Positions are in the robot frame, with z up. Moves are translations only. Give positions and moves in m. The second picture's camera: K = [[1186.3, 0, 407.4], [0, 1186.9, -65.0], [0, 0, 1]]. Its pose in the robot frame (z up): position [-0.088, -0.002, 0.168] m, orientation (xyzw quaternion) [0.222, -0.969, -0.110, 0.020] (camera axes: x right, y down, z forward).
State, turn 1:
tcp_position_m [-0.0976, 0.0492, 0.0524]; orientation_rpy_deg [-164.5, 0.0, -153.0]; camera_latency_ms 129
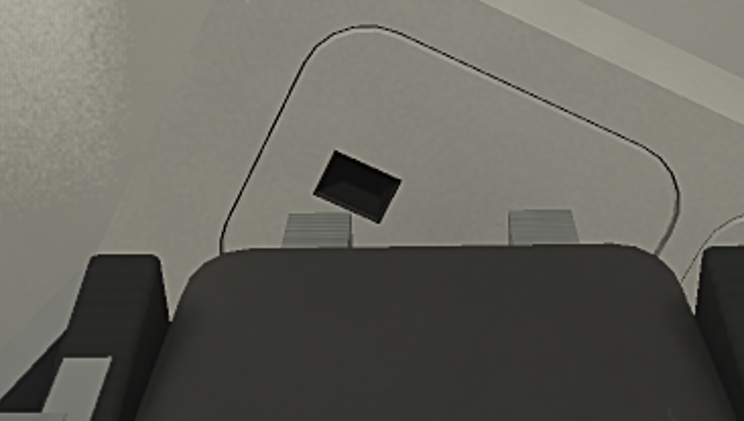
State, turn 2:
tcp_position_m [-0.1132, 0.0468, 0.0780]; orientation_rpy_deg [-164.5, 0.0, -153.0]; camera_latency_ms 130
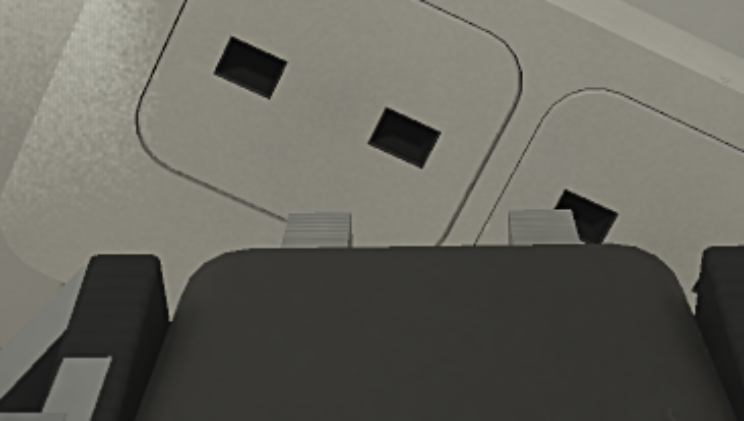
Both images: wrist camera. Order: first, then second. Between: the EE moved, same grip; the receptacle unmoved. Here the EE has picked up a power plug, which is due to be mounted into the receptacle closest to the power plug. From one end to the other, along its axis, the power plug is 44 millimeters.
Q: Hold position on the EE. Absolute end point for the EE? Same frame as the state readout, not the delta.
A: [-0.1132, 0.0468, 0.0780]

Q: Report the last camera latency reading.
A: 130 ms
